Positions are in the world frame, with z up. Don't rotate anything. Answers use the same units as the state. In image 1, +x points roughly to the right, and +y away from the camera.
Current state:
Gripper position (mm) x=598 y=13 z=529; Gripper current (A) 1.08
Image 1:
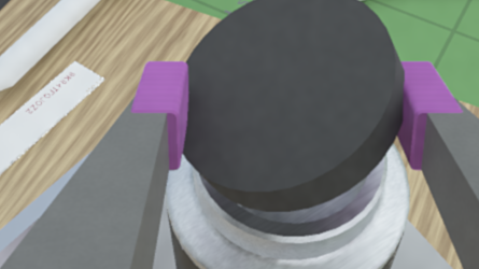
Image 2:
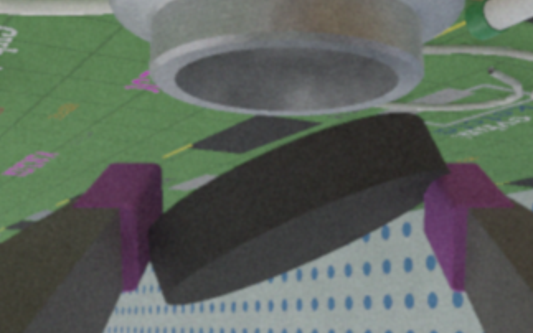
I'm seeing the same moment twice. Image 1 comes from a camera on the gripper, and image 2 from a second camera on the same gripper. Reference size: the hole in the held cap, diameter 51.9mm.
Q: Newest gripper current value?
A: 1.08 A
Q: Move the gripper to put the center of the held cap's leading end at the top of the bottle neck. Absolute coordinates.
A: x=598 y=13 z=510
